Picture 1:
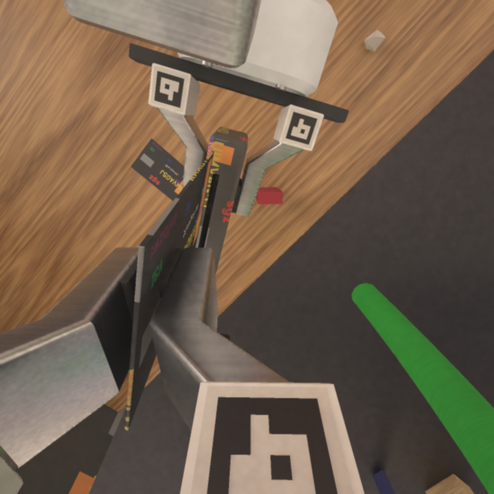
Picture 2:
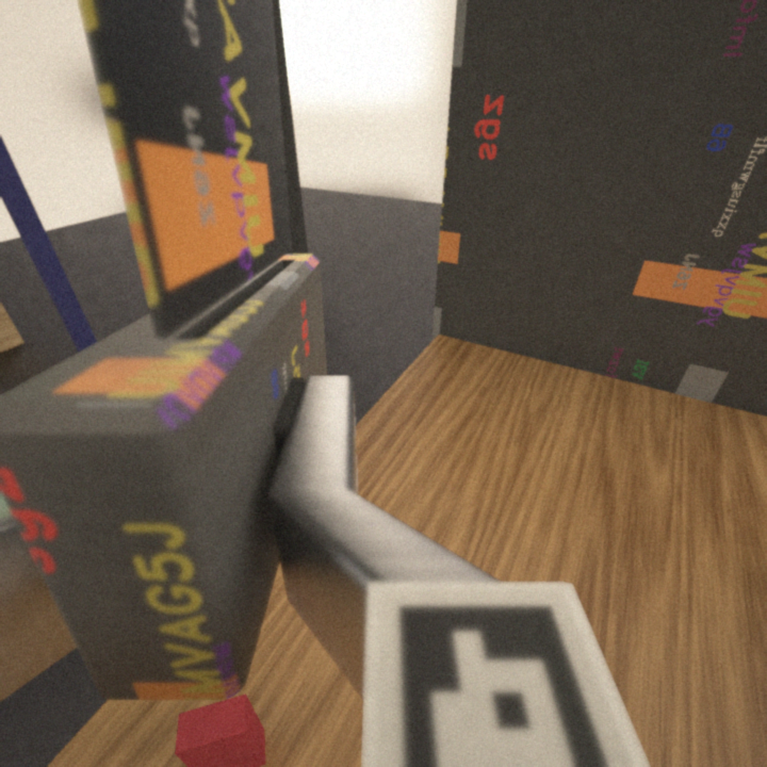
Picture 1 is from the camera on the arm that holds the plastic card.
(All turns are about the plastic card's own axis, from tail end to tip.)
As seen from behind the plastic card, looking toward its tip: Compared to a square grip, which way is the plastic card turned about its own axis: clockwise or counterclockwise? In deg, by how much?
clockwise, 15°
